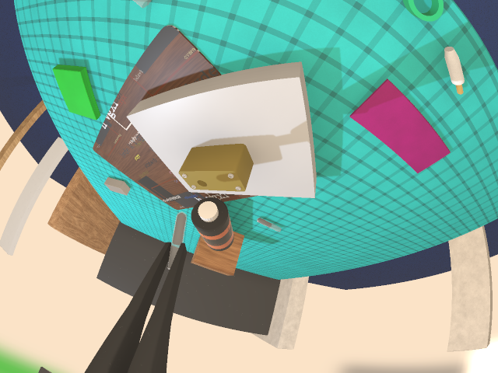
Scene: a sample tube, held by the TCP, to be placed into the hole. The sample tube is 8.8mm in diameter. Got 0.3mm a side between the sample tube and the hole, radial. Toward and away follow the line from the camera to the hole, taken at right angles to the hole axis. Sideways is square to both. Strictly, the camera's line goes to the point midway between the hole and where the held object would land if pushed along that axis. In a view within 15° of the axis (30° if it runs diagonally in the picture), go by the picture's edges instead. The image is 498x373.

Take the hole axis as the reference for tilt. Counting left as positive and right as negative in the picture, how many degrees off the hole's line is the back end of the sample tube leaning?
-11°
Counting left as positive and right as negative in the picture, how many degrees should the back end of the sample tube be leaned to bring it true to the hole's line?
11°
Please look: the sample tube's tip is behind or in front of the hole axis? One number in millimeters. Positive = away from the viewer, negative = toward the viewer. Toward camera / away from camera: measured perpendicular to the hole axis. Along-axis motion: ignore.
+5
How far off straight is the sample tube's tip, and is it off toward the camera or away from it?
9°, away from the camera
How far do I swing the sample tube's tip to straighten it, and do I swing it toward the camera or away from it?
9°, toward the camera
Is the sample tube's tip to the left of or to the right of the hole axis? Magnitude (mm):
6 mm left
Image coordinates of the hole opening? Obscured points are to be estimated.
(202, 183)
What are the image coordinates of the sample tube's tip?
(182, 212)
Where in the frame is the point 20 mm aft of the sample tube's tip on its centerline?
(178, 234)
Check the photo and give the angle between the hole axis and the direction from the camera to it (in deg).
62
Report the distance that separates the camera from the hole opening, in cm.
18.1 cm
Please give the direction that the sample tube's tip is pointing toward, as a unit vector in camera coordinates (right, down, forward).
[0.00, -0.82, 0.58]
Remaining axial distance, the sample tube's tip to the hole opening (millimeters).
30 mm
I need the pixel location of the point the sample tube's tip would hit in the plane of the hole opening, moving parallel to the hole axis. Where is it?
(195, 183)
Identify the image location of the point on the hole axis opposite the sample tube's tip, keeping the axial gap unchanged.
(189, 213)
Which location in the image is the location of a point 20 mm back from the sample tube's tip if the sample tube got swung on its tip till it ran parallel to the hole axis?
(173, 234)
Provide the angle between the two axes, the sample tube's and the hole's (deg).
14
